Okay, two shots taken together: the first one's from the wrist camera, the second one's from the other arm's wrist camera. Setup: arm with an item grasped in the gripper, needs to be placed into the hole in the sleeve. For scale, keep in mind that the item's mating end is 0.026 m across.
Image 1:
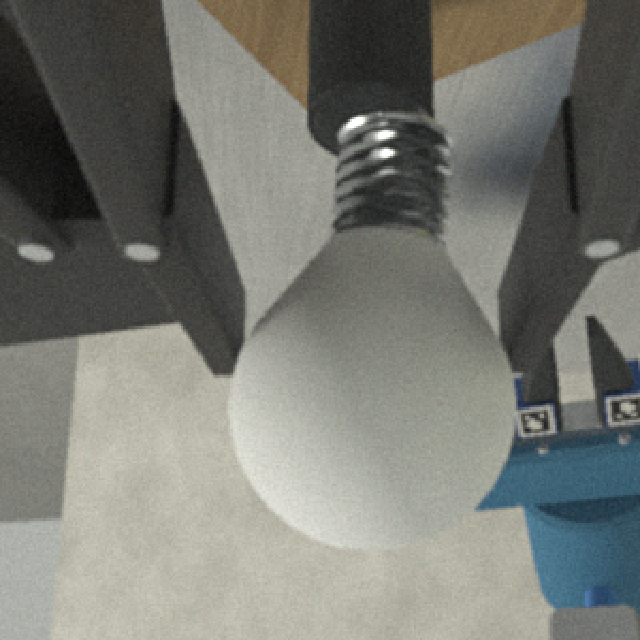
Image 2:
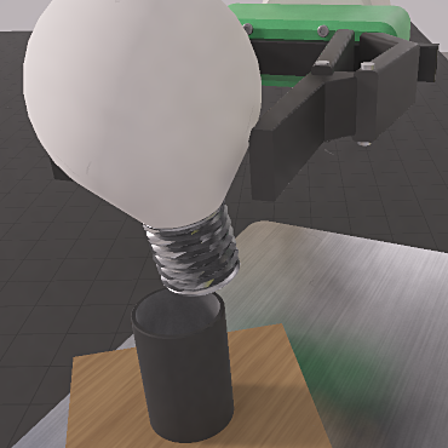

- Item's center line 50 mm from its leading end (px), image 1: (376,361)
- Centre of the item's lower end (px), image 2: (202,272)
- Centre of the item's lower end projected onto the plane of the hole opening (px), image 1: (396,100)
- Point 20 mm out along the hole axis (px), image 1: (371,201)
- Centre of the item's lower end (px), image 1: (396,138)
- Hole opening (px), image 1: (371,125)
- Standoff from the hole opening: 10 mm
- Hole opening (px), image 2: (178,309)
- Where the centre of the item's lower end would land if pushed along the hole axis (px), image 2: (204,297)
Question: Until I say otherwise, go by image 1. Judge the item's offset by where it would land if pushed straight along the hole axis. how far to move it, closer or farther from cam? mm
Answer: farther, 8 mm
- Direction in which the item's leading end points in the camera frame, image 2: [0.16, 0.79, 0.60]
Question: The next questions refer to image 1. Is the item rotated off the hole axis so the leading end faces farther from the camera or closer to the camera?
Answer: Closer
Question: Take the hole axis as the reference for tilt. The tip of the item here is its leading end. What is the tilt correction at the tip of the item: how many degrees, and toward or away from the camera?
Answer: 8° away from the camera
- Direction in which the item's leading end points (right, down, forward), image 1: [0.09, -0.99, 0.11]
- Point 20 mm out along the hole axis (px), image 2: (170,254)
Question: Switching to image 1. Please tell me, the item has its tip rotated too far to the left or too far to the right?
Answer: Too far to the right.
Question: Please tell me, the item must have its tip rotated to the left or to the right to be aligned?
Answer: To the left.
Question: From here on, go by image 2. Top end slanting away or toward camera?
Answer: toward
